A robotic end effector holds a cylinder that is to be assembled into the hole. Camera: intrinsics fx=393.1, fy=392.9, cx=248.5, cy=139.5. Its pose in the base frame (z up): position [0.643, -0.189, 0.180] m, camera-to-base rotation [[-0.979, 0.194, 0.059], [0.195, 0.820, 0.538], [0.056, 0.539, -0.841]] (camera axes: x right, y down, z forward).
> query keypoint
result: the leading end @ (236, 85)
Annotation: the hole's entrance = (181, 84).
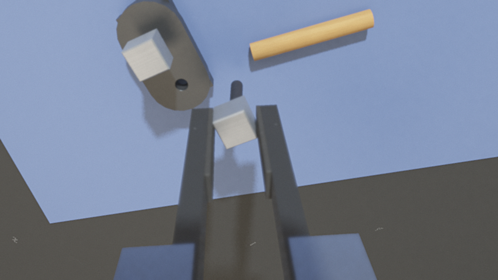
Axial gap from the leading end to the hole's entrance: 2.2 mm

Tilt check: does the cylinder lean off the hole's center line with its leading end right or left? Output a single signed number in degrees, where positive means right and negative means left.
2.7

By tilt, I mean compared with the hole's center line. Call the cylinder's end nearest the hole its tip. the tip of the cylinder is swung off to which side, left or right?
right

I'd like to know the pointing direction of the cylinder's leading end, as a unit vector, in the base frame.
[-0.05, 0.01, -1.00]
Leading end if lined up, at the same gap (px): (181, 86)

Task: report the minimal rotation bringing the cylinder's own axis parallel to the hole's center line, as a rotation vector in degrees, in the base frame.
[-1, -3, 0]
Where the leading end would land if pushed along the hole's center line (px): (236, 83)

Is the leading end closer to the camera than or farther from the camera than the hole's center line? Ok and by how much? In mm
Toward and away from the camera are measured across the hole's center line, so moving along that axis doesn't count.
Closer, 3.0 mm

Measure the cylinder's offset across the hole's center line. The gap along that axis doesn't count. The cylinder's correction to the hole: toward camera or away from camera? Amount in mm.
Away from camera, 3.0 mm.
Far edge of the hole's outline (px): (181, 90)
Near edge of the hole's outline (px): (181, 79)
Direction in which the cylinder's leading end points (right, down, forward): [-0.01, -0.54, 0.84]
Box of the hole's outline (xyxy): [175, 79, 187, 90]

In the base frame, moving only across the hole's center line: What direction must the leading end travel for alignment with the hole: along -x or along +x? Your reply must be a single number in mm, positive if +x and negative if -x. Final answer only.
24.5
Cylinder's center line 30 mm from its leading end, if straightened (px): (239, 118)
